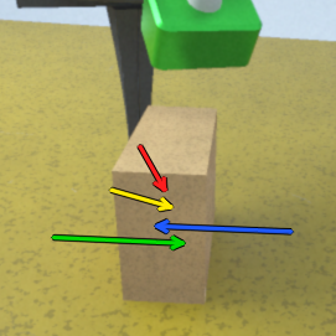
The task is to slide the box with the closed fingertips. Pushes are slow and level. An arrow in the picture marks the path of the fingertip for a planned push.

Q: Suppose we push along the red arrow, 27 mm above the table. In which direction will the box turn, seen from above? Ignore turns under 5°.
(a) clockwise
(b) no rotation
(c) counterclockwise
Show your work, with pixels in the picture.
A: The push goes from (140, 146) to (164, 189).
In the picture, it goes mostly down.
The center of mass is at (174, 196). Projected to the push's height, it's at (174, 206).
The push's line passes through the center of mass.
Pushing down, through the center of mass, slides it with almost no turn.
Answer: b
